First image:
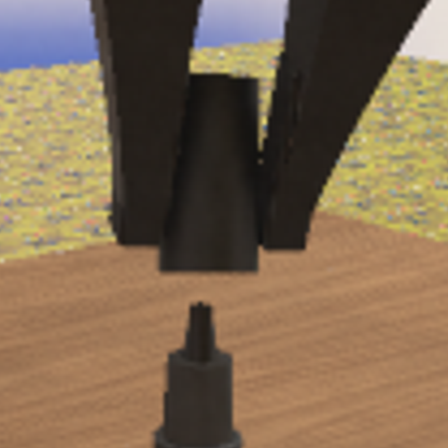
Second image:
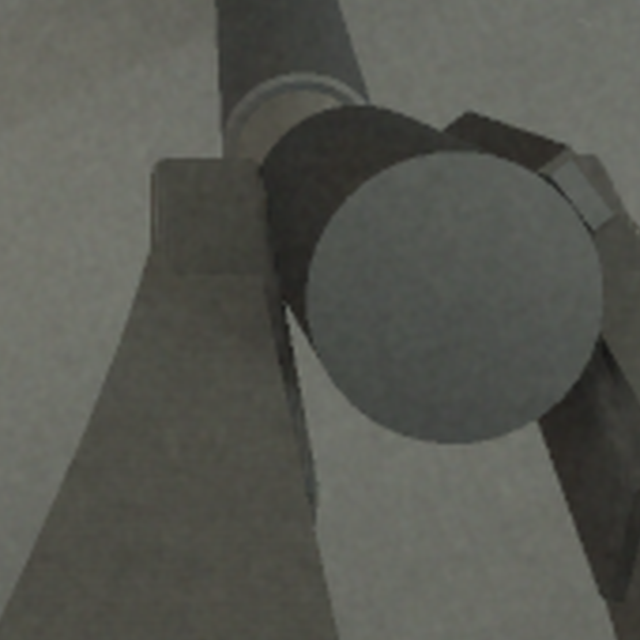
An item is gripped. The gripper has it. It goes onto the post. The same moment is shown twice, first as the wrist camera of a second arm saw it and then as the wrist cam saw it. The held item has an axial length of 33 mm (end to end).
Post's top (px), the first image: (201, 305)
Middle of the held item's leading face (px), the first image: (207, 273)
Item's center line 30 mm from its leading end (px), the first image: (210, 97)
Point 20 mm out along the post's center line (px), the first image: (204, 189)
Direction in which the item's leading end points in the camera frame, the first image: [-0.02, 1.00, -0.01]
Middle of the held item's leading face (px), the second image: (356, 211)
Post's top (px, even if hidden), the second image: (319, 252)
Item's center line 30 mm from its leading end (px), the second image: (442, 288)
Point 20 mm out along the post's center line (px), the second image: (341, 375)
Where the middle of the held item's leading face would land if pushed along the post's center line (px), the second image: (352, 191)
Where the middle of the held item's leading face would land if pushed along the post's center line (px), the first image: (206, 295)

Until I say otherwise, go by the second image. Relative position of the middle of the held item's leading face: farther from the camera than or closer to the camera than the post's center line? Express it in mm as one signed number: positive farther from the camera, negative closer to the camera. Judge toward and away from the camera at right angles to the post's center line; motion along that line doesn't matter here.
-4.8

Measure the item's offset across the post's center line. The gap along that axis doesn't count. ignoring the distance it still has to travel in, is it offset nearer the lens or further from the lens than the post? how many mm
nearer the lens, 4.8 mm

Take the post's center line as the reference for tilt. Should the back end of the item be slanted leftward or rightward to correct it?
It should be slanted leftward.

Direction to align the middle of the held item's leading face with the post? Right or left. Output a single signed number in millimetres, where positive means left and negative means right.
3.6

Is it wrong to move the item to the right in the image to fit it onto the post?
Yes

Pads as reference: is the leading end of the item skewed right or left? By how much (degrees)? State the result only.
Right, 0.5 degrees

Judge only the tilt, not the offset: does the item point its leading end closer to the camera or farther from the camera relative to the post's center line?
Farther

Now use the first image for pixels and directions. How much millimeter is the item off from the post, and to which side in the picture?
0.9 mm to the right

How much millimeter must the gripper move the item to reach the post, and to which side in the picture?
0.9 mm to the left
